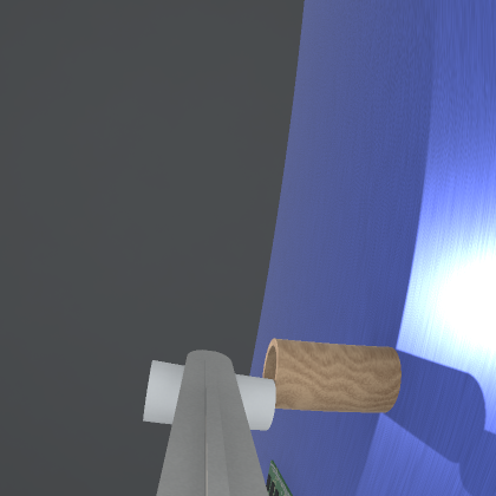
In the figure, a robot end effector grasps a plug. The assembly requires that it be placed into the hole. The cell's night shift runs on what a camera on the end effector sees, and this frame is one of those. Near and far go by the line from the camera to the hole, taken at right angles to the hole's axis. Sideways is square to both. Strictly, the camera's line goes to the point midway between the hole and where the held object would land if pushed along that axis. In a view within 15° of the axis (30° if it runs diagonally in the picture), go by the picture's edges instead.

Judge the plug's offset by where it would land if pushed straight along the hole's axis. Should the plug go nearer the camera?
No
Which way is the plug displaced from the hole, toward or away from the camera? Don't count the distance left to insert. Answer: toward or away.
toward
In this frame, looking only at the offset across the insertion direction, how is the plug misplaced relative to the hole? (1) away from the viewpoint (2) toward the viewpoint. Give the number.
2
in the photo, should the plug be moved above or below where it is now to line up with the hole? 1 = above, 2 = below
1
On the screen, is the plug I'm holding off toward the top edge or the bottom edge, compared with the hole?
bottom
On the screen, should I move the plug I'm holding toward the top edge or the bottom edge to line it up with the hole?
top
